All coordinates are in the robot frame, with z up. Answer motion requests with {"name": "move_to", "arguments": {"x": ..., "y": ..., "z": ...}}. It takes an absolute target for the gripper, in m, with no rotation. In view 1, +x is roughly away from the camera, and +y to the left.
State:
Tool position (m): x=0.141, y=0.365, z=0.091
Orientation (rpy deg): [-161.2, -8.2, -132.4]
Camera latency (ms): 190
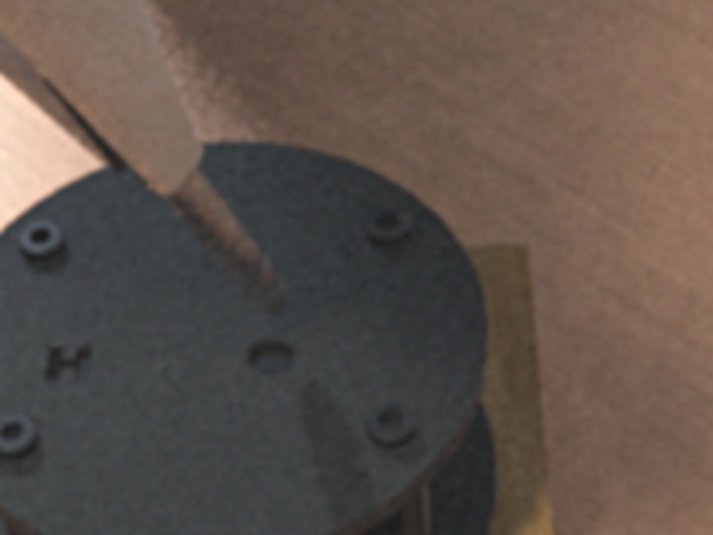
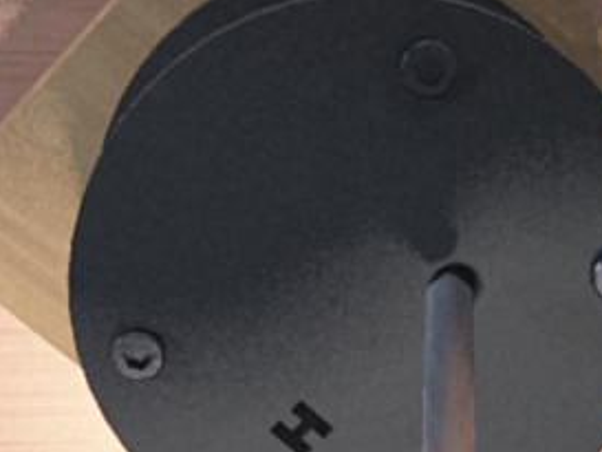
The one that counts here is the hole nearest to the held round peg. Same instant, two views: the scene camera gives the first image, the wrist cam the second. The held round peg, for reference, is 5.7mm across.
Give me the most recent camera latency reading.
190 ms
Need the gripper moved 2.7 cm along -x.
{"name": "move_to", "arguments": {"x": 0.114, "y": 0.365, "z": 0.091}}
